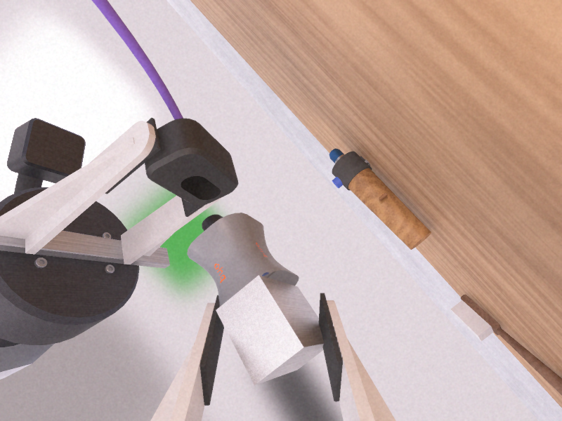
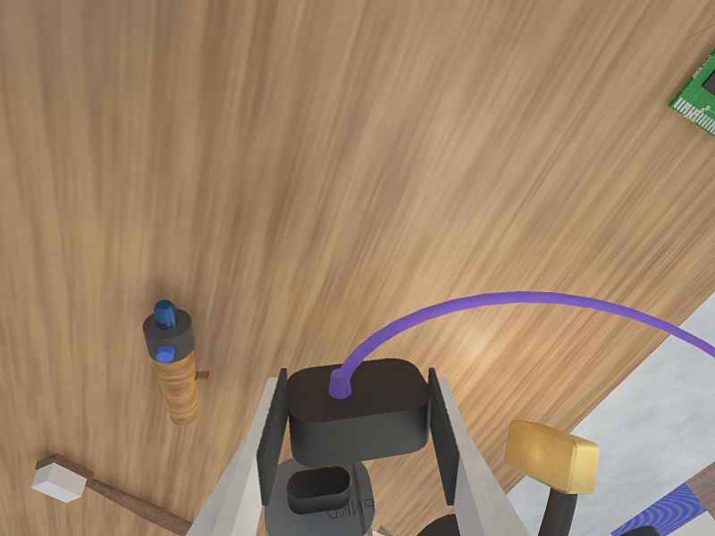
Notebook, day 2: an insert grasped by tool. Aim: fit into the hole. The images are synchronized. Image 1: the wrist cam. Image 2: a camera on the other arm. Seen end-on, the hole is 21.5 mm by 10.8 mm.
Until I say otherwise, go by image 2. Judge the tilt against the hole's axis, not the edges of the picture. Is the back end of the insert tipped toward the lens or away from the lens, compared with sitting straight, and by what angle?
Away from the lens, 16°
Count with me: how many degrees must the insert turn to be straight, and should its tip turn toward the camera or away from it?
16 degrees, away from the camera.
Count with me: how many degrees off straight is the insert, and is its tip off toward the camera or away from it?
16 degrees, toward the camera.
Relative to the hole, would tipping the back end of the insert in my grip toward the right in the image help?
Yes
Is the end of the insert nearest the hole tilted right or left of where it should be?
right
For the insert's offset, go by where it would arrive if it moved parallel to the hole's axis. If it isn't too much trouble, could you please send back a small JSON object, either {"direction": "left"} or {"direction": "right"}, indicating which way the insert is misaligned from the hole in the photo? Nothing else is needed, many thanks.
{"direction": "left"}
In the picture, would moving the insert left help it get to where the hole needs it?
No
